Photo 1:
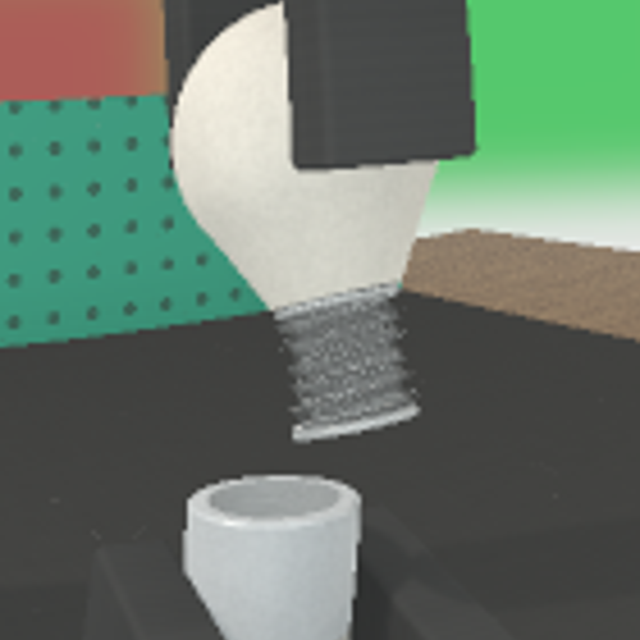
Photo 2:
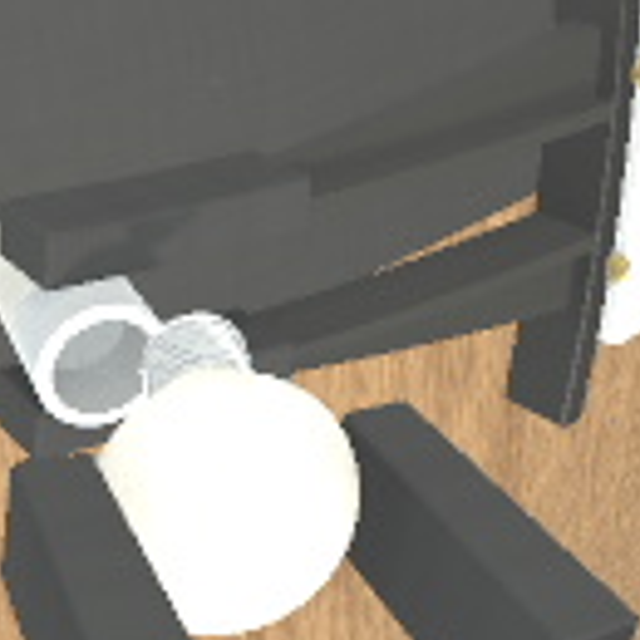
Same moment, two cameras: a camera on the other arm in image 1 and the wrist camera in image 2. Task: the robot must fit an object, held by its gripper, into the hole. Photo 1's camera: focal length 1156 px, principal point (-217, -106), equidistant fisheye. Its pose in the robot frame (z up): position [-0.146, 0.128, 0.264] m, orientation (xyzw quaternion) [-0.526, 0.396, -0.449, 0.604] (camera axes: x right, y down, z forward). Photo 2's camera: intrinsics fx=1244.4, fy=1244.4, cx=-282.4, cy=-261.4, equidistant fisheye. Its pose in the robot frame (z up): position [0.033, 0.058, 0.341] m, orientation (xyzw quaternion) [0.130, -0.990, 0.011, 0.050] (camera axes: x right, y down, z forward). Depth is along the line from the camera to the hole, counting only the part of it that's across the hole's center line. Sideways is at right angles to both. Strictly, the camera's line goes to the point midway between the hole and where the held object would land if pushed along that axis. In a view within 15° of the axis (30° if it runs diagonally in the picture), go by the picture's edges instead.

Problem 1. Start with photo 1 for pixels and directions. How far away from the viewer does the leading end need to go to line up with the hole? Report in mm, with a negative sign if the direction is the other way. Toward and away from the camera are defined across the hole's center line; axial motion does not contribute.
5
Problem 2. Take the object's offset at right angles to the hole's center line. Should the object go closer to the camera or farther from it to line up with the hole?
Farther
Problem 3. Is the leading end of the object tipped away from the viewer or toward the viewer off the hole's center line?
Toward
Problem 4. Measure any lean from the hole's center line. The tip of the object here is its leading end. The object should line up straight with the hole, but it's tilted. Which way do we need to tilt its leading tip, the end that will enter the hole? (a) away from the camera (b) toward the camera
a
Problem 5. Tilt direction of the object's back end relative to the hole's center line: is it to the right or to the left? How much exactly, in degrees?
10 degrees left
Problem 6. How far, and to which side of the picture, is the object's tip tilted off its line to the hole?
10° to the right
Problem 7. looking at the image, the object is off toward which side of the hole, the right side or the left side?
the right side
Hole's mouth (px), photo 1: (274, 498)
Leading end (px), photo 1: (356, 428)
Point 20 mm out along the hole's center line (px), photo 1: (279, 291)
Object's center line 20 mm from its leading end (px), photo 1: (320, 211)
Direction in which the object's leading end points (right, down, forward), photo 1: [0.07, 0.89, -0.45]
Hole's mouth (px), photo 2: (104, 367)
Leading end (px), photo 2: (193, 355)
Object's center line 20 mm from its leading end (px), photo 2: (214, 460)
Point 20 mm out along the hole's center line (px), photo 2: (159, 453)
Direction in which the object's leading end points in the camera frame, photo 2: [0.23, -0.06, 0.97]
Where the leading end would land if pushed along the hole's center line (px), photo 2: (170, 326)
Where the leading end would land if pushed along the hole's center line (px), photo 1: (352, 511)
